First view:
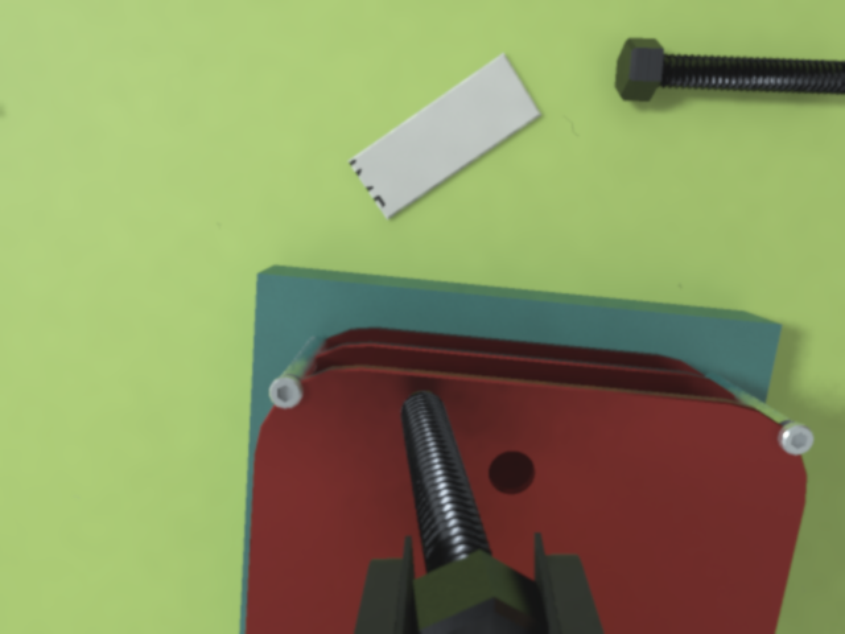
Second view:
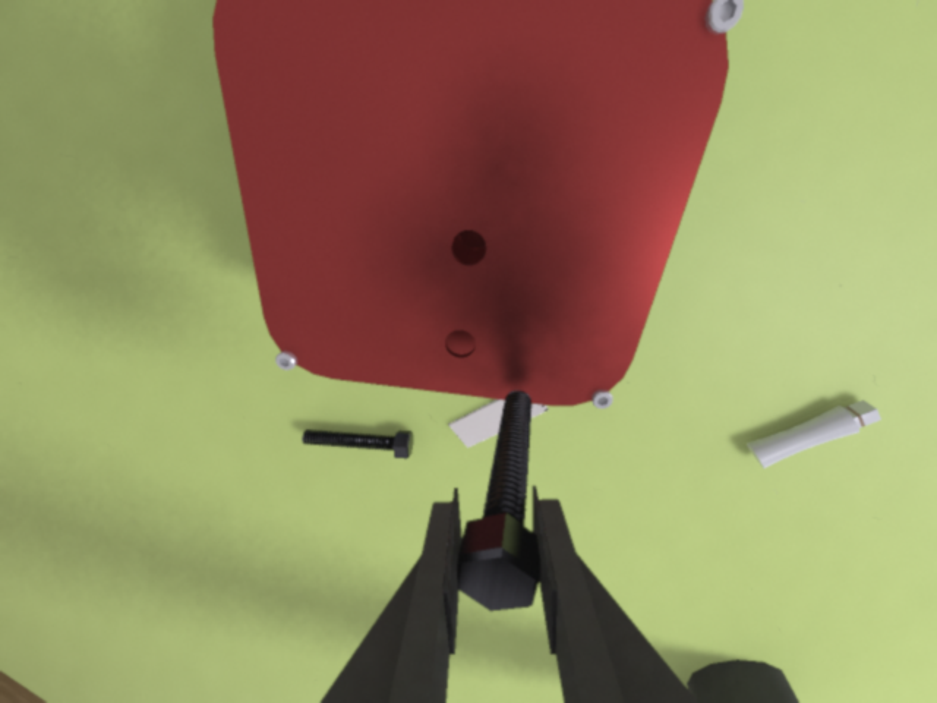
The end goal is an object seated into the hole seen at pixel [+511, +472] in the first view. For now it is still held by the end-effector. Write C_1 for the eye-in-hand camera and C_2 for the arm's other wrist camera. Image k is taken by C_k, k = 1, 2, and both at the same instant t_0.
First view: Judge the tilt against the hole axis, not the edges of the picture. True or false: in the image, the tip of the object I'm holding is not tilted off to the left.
False
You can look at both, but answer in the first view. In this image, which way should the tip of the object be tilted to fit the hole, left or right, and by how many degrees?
Right, 5 degrees
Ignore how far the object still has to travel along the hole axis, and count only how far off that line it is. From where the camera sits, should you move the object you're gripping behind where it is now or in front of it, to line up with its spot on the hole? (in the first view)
Behind
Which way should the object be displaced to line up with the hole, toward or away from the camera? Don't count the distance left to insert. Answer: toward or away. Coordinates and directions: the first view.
away
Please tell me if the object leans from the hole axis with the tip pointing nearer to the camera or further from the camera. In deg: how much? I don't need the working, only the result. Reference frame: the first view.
nearer, 6°
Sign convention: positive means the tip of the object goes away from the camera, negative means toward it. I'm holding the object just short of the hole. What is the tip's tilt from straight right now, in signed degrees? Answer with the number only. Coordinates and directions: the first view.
-6
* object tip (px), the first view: (422, 410)
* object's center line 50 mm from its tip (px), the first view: (475, 629)
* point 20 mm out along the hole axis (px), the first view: (530, 529)
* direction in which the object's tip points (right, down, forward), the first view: [-0.11, -0.27, 0.96]
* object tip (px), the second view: (518, 401)
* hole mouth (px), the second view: (460, 344)
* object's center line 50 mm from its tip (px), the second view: (498, 556)
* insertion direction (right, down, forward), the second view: [0.08, -0.47, 0.88]
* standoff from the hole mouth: 6 mm
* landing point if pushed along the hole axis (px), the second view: (517, 389)
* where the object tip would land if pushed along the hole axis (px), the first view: (422, 399)
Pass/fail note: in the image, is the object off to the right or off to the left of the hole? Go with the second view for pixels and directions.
Off to the right
